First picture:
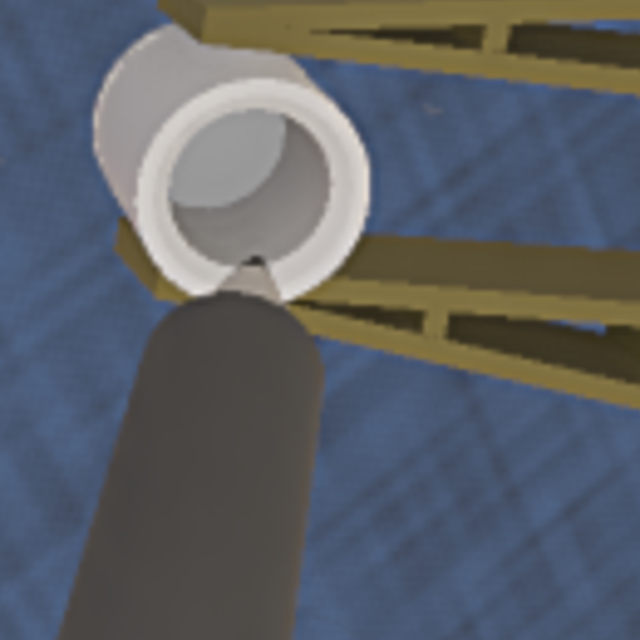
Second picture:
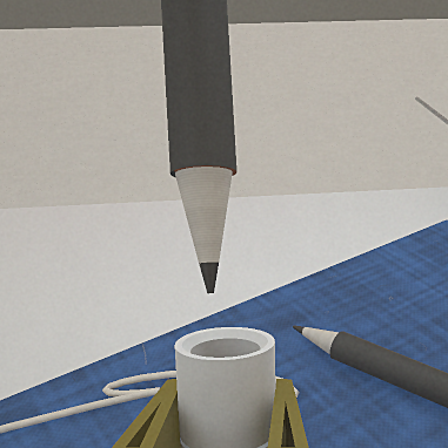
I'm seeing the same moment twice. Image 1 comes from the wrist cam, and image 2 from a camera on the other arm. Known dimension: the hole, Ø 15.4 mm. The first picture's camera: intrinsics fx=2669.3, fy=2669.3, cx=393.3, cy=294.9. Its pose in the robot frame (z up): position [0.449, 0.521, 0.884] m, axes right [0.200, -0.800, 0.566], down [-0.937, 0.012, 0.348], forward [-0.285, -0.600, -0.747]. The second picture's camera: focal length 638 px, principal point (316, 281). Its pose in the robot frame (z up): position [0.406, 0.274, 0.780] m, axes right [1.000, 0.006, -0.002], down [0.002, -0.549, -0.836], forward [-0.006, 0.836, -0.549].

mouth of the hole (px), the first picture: (254, 194)
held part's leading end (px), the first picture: (256, 262)
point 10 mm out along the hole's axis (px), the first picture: (279, 228)
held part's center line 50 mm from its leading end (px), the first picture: (205, 502)
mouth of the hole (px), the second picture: (225, 342)
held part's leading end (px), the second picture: (210, 293)
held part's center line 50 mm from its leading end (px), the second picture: (198, 70)
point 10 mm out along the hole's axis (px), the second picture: (223, 298)
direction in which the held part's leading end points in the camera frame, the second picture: [0.06, 1.00, -0.05]
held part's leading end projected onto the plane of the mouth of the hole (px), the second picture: (212, 339)
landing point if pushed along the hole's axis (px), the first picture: (230, 224)
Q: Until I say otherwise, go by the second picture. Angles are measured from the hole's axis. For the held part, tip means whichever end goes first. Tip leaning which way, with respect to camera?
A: Toward the camera.
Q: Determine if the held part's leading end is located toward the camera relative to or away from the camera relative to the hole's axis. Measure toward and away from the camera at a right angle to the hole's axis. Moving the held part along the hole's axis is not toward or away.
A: away
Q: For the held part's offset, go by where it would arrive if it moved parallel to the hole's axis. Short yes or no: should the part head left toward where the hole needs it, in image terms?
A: No
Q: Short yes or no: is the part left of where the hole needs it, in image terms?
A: Yes
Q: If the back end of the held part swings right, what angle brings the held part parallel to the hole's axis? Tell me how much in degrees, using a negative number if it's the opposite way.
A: 1
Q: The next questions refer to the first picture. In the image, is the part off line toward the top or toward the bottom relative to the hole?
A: Toward the bottom
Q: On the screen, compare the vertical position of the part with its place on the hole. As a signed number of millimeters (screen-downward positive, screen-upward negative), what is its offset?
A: +2.7 mm
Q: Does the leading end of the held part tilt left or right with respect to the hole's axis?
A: right
